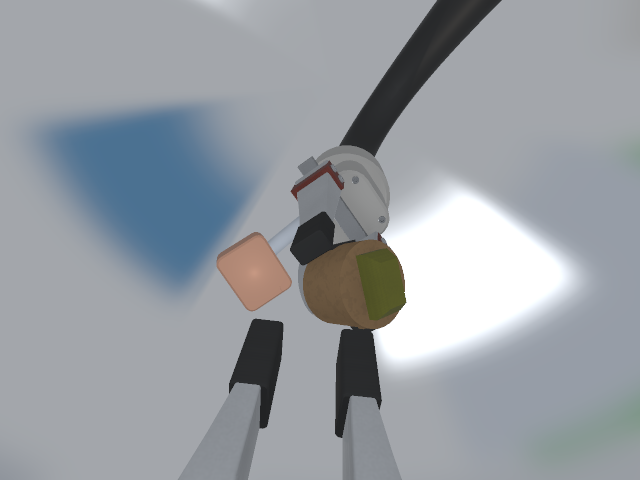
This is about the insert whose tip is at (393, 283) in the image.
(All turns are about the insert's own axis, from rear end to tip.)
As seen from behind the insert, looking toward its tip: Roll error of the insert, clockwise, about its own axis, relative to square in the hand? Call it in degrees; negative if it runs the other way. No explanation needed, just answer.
-29
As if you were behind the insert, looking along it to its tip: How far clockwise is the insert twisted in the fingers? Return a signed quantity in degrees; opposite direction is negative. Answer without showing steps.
-29
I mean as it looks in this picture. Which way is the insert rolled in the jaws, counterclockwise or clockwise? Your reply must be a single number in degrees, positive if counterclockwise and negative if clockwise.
-29
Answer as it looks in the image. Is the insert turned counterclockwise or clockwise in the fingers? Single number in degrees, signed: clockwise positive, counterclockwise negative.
+29
